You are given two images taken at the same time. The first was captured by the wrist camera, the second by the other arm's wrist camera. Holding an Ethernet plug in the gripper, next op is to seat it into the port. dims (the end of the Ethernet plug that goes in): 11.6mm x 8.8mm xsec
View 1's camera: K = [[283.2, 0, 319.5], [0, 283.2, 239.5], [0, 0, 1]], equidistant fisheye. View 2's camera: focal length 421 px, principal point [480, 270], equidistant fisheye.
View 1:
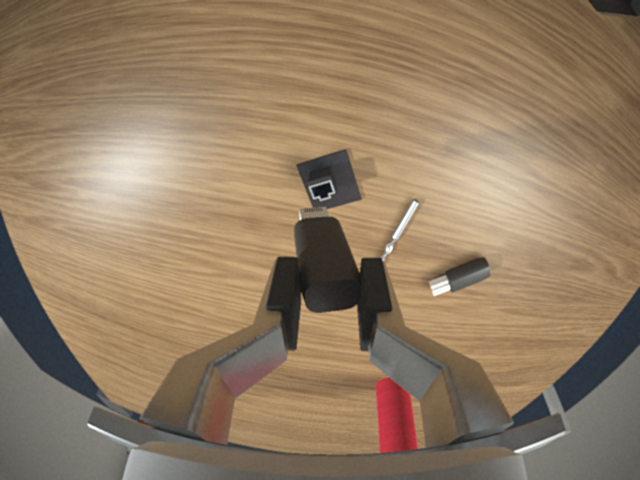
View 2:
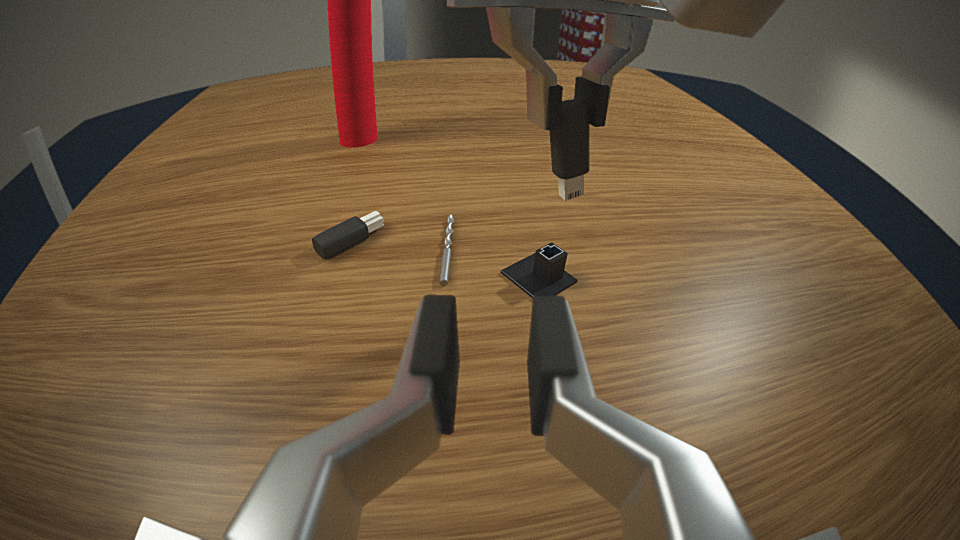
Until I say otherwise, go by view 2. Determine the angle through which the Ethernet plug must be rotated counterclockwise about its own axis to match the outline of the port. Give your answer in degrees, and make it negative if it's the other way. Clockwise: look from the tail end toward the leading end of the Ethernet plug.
18

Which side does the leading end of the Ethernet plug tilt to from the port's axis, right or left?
right

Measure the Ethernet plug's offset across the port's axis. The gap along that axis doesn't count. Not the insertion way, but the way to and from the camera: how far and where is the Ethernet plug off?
3.8 mm too close to the camera

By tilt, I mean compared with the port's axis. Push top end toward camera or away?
away

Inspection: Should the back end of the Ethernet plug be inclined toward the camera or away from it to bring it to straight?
The back end should be inclined 5° away from the camera.
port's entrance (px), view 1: [321, 189]
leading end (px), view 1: [312, 214]
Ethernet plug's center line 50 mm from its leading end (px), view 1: [332, 294]
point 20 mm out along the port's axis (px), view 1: [320, 204]
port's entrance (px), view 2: [551, 252]
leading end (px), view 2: [571, 195]
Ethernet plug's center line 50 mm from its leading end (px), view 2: [568, 107]
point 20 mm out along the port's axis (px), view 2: [556, 224]
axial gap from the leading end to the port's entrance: 42.5 mm
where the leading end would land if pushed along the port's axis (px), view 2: [559, 257]
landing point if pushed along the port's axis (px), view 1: [318, 180]
